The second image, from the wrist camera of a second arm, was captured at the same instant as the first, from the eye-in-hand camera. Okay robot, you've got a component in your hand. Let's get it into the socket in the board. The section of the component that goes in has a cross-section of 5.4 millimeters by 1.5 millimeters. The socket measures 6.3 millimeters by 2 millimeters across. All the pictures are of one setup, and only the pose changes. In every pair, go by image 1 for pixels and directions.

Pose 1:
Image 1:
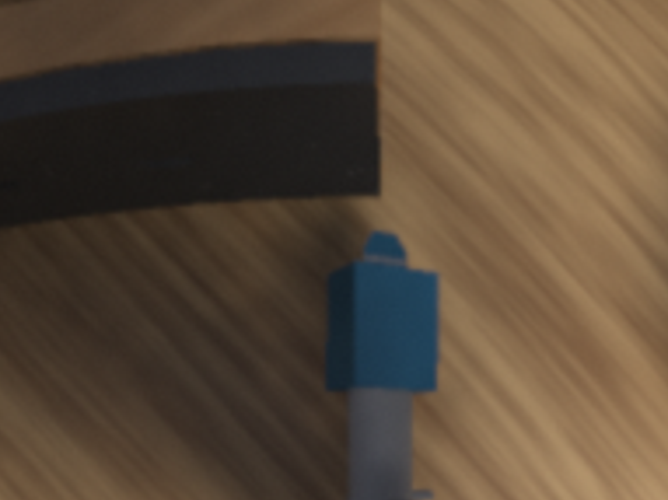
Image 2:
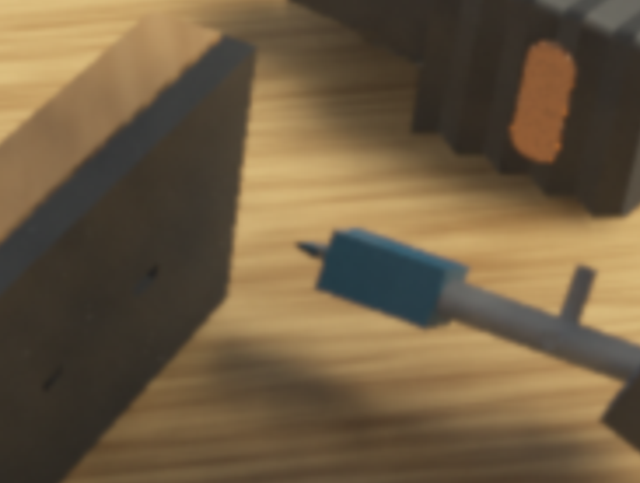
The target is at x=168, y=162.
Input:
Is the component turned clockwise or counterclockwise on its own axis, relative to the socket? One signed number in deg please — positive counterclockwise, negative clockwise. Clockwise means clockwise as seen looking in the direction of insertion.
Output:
-29
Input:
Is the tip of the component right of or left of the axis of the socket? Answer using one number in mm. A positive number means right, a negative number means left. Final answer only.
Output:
+24
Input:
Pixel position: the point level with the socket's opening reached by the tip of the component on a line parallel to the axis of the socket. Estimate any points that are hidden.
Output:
x=383, y=169

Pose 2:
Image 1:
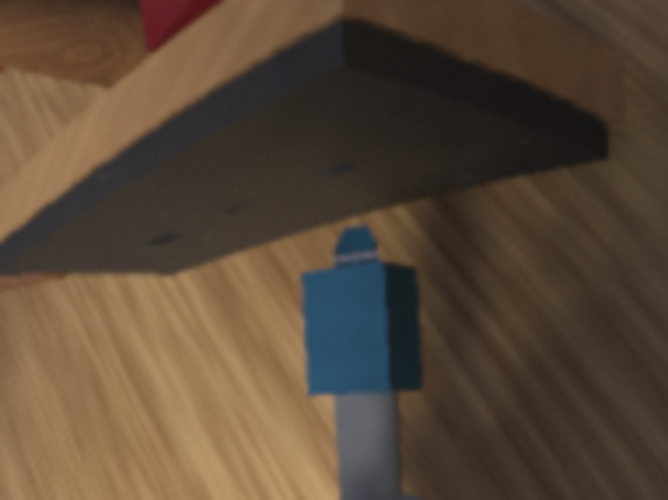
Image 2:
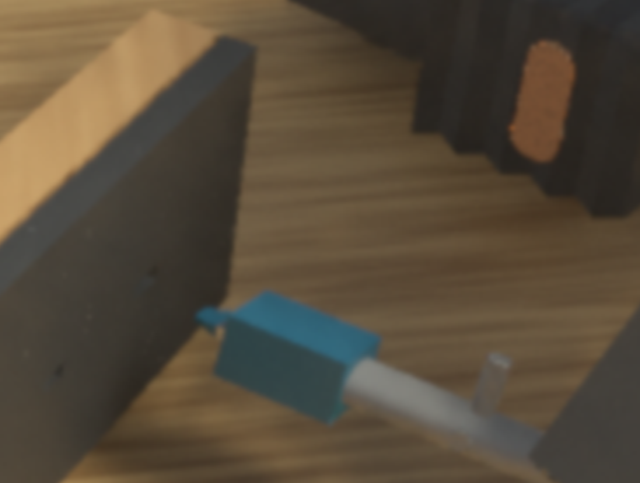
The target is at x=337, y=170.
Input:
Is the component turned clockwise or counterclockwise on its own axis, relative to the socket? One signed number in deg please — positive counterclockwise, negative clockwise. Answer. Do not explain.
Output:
-17
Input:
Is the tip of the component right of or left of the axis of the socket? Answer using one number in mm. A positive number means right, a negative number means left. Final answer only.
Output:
+2
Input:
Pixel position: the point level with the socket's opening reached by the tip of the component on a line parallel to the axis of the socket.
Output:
x=356, y=171

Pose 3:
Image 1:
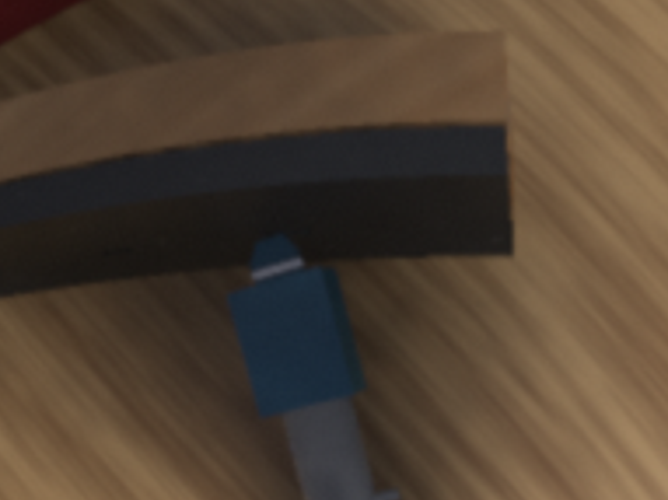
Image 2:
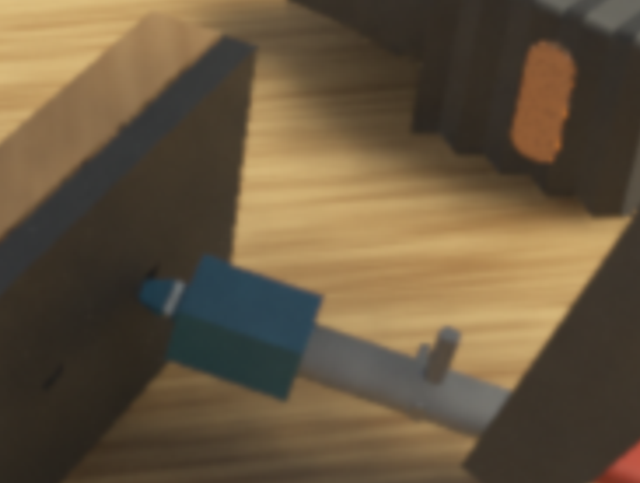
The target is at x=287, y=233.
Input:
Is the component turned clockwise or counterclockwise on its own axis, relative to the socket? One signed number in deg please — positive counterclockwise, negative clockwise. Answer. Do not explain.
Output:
+1
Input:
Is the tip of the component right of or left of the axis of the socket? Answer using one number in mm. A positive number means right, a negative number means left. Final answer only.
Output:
-2
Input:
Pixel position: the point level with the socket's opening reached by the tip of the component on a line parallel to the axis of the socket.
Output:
x=271, y=234

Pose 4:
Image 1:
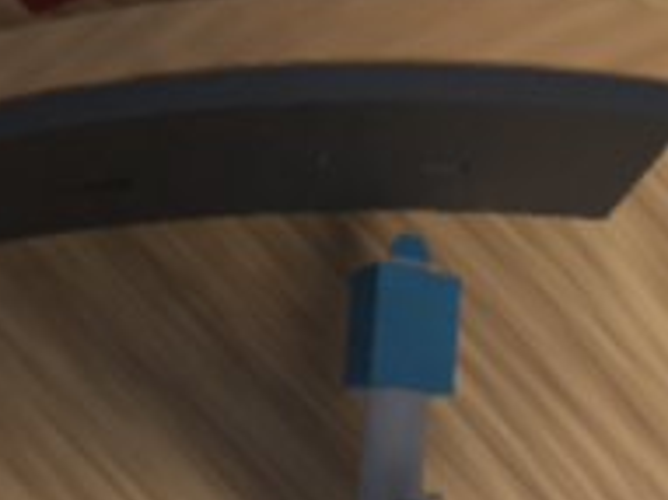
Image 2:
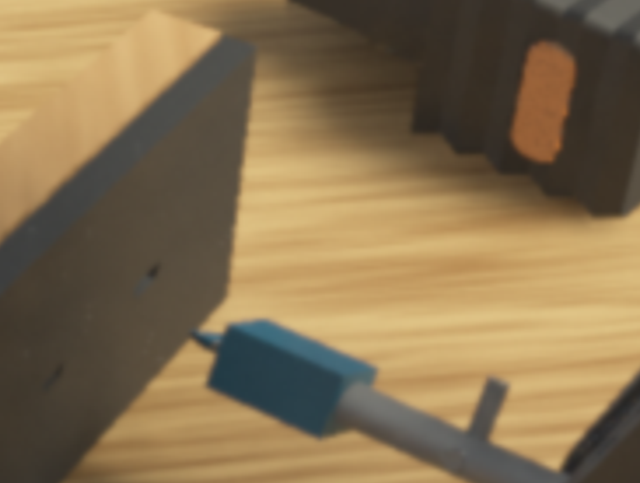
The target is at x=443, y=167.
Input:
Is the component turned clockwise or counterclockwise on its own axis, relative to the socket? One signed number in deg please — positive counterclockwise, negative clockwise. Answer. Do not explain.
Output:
-28
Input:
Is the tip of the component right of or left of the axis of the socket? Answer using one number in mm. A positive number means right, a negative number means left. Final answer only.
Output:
-4
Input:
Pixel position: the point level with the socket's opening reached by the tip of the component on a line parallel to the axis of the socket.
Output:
x=409, y=170

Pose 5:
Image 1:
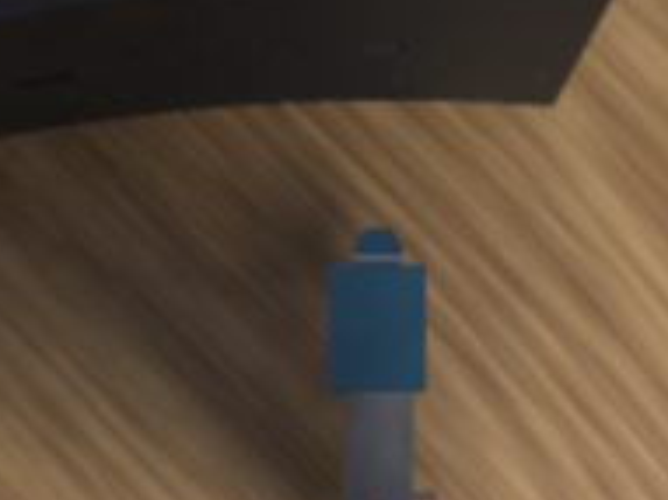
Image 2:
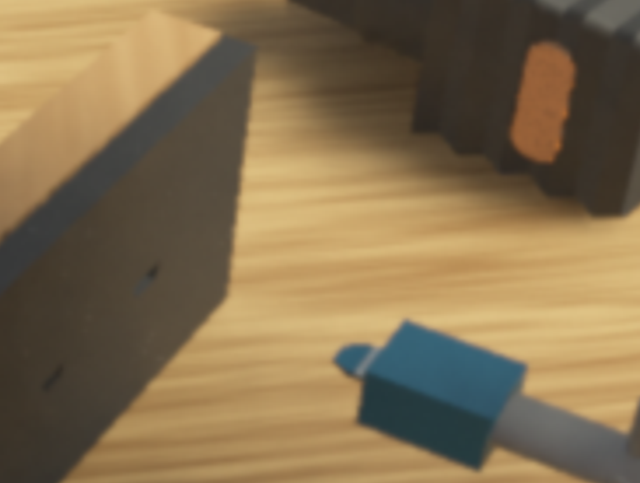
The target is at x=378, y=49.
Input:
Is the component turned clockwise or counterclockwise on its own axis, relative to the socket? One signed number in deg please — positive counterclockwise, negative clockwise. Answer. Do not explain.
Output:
0
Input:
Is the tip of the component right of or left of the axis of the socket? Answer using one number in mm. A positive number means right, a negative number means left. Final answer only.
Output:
0
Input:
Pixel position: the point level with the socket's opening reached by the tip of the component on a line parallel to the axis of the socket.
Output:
x=378, y=49
